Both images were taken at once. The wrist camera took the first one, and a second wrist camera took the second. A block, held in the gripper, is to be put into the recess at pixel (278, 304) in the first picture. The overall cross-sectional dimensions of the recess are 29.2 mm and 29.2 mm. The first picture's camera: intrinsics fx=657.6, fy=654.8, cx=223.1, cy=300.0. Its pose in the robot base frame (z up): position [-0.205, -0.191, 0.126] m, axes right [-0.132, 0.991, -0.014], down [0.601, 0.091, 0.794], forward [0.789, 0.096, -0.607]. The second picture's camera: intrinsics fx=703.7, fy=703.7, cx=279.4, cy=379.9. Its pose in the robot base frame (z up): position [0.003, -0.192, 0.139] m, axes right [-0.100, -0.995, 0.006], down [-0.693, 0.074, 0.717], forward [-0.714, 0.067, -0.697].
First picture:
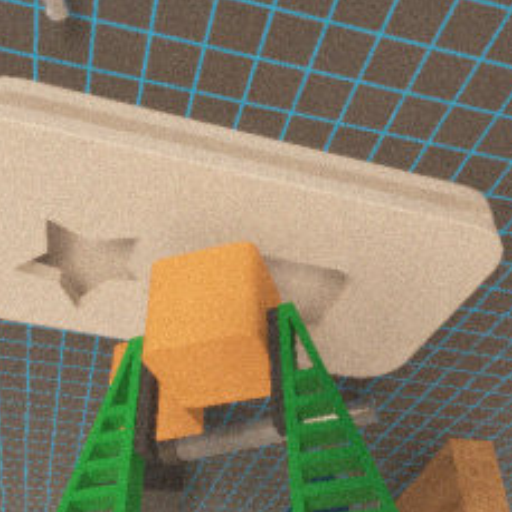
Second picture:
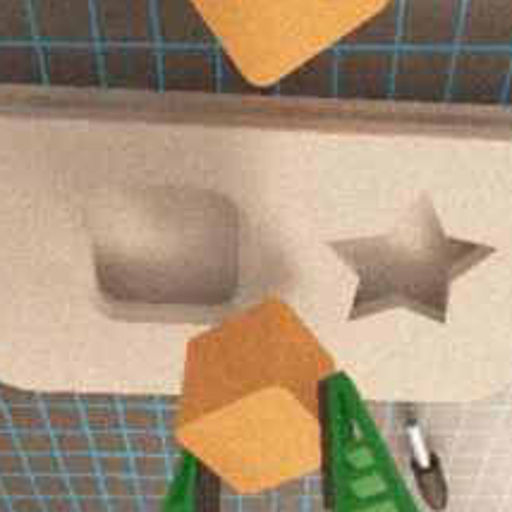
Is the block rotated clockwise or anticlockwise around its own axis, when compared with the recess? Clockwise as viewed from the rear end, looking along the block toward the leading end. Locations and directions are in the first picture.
Anticlockwise

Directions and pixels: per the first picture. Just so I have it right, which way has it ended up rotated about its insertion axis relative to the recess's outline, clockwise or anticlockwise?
Anticlockwise

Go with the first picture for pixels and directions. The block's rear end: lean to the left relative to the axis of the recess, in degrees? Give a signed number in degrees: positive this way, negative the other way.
0.0

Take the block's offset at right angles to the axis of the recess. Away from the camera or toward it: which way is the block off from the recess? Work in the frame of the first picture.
toward

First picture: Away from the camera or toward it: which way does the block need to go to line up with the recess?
away

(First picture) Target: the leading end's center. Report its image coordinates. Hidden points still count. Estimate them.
(218, 284)

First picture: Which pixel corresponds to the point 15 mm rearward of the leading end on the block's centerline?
(216, 341)

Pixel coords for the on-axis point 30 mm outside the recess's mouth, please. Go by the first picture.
(283, 410)

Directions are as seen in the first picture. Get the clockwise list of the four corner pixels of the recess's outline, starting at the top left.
(239, 256), (357, 279), (310, 344), (206, 326)

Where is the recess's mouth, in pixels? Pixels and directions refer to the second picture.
(163, 259)

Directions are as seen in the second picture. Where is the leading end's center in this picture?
(262, 356)

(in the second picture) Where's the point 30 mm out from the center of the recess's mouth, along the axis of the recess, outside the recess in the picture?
(143, 369)

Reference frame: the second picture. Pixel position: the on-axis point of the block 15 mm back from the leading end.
(261, 412)

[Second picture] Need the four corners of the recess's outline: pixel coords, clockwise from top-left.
(75, 189), (239, 196), (238, 319), (97, 314)

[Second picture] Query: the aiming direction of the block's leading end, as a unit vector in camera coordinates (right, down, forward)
[-0.01, -0.72, 0.70]

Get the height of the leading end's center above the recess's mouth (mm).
10

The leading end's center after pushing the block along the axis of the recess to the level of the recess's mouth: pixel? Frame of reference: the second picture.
(262, 323)

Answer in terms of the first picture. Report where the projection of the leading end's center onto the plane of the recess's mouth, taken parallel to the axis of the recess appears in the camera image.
(218, 249)

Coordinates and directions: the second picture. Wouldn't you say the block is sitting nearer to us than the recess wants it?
No

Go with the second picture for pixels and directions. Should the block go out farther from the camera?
No
